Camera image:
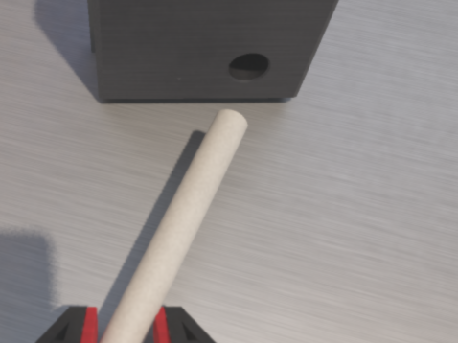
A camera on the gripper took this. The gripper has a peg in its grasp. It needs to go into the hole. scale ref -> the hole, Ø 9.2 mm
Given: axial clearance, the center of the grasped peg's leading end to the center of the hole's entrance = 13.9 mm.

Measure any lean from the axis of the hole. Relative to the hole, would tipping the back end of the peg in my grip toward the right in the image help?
Yes

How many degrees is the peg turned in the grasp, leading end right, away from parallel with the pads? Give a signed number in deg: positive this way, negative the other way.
26
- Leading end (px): (232, 119)
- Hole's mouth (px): (248, 68)
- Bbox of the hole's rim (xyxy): [228, 54, 268, 81]
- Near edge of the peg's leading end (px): (231, 109)
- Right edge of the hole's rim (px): (268, 64)
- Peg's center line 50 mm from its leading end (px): (135, 313)
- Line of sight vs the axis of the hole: 50°
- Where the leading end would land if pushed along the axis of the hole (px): (227, 71)
